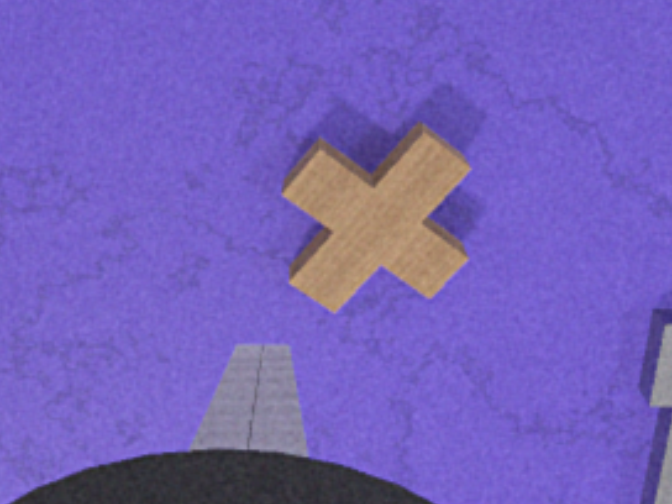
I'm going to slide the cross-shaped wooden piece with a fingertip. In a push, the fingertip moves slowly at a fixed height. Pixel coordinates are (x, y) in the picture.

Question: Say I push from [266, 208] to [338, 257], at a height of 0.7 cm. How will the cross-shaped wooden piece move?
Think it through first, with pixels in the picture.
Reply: In the picture, it goes mostly right.
The center of mass is at [375, 219].
The push's line passes below the center of mass.
Pushing right, below the center of mass, turns it counterclockwise.
Answer: It slides, and turns counterclockwise by about 20° (seen from above).
